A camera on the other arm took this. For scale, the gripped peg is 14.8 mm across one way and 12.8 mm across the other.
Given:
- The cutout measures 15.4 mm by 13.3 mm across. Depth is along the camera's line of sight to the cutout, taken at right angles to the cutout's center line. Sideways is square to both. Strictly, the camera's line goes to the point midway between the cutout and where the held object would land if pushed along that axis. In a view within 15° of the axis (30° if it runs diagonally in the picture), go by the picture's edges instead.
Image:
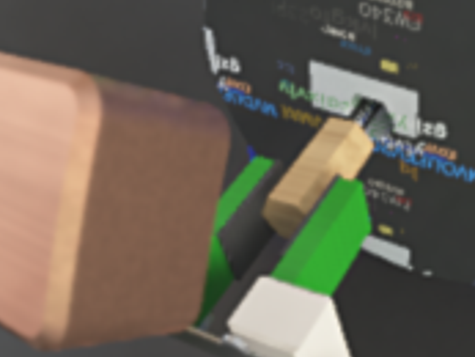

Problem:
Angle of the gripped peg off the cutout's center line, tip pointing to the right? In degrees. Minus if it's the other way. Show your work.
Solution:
Tip at [347, 140]
20 mm back along its center line: [309, 192]
If it were straight, that would be at [309, 192]
The difference has a component of 0.1 px to the left
At about 4.3 px/mm, that's 0.1 / 4.3 = 0.0 mm
Its back end leans asin(0.0 / 20) = 0° that way
So: 0
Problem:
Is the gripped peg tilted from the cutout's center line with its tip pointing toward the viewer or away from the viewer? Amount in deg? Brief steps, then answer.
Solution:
If it were straight, the gripped peg would be seen about 50° from end-on
It's seen about 50° from end-on
Its back end leans 50 - 50 = 0°
So: 0 degrees
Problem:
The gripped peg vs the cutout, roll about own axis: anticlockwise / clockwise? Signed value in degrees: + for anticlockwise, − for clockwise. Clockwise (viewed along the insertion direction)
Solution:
+9
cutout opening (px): [369, 117]
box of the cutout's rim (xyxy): [344, 94, 395, 139]
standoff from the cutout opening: 9.2 mm
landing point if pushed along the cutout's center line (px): [363, 118]
